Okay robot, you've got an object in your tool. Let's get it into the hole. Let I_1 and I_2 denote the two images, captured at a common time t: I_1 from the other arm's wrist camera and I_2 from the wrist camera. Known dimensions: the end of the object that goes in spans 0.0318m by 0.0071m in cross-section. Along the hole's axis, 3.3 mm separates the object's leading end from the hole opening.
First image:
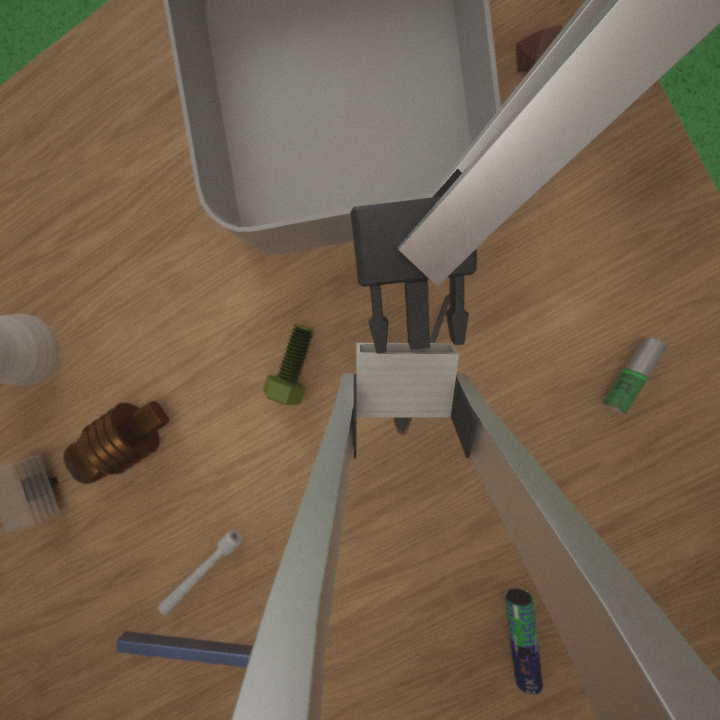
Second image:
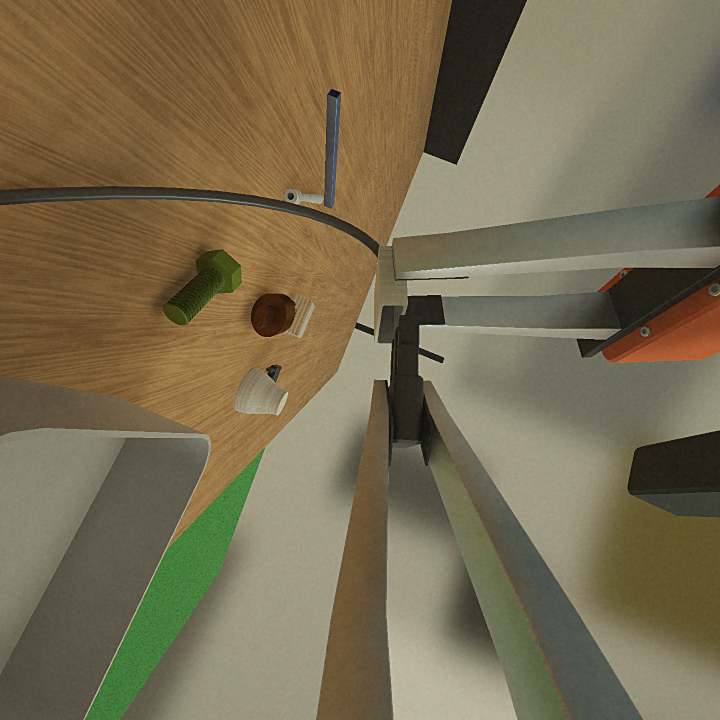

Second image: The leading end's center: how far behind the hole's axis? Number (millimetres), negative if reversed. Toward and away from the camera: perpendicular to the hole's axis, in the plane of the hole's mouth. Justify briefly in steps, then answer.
The second image: leading end at [404, 330], hole at [389, 326]
The first image: leading end at [418, 345], hole at [405, 348]
Let g be the gap along the axis, d the offset away from the second image's camera, and s the offset to the right in the second image
s ≈ 6.0 mm
In the second image it looks 1.6 mm out along the axis: 0.89 g + 0.47 d - 0.01 s = 1.6
In the first image it looks 4.2 mm across the axis (right is positive): -0.96 d + 0.27 s = 4.2
Solving: g = 3.3 mm, d = -2.7 mm
Final answer: -2.7
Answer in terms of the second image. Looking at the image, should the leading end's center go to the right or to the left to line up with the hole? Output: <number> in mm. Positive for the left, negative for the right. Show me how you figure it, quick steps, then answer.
Leading end at [404, 330], hole at [389, 326]
Gap along the axis ≈ 3.3 mm
Pushed straight in, it lands at [404, 322]
Its miss has a component of 15.1 px to the right
Scale that way ≈ 2.53 px/mm
Offset = 15.1 / 2.53 = 6.0 mm
Final answer: 6.0
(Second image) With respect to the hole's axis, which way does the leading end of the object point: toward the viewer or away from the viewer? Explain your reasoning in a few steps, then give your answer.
Leading end at [404, 330]
30 mm back along its center line: [401, 406]
If it were straight, that would be at [407, 404]
The difference has a component of 2.2 px away from the viewer
At about 0.72 px/mm, that's 2.2 / 0.72 = 3.1 mm
Its rear end leans asin(3.1 / 30) = 6° that way, so its leading end points toward the viewer
Final answer: toward
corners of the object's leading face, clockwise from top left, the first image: [375, 346], [459, 337], [464, 344], [376, 353]
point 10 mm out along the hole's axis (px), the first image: [407, 321]
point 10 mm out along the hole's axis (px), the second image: [389, 349]
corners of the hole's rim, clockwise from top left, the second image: [382, 305], [404, 305], [394, 343], [377, 343]
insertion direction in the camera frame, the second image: [0.01, -0.93, 0.36]
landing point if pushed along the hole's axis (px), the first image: [418, 354]
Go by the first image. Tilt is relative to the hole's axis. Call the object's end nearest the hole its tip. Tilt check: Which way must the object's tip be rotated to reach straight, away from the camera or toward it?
The tip must be rotated 2° away from the camera.
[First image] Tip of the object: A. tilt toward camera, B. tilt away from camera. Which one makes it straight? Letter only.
B
